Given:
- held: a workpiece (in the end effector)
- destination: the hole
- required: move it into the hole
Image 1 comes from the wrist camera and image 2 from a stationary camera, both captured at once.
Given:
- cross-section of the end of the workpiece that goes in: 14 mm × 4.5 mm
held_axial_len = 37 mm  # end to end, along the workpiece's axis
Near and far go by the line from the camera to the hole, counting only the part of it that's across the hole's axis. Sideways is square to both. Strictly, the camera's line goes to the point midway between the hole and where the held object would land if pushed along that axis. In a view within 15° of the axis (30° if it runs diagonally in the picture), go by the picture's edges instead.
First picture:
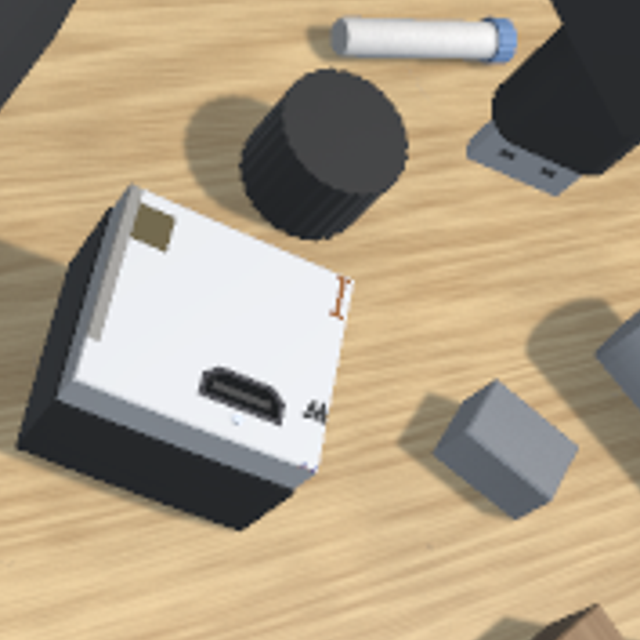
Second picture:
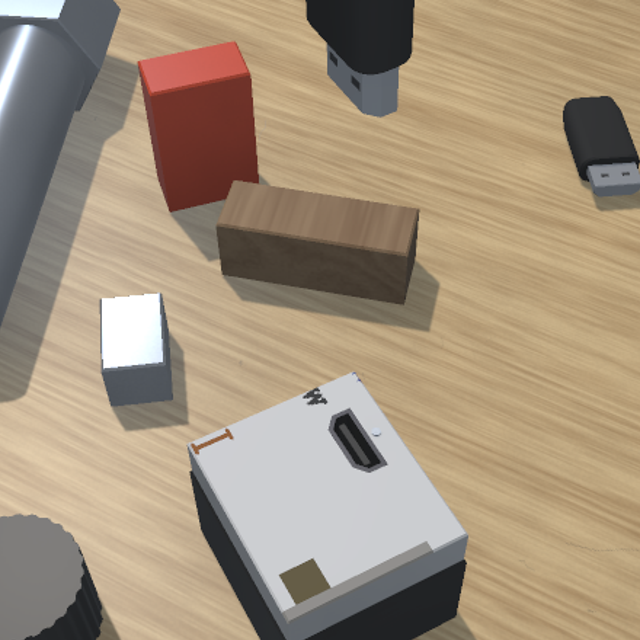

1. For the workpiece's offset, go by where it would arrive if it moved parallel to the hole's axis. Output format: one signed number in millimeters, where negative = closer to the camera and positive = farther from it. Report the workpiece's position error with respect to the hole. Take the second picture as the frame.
1
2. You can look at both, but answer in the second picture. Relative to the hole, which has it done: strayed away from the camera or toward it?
away
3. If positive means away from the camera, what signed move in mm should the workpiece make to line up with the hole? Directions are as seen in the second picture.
-1 mm
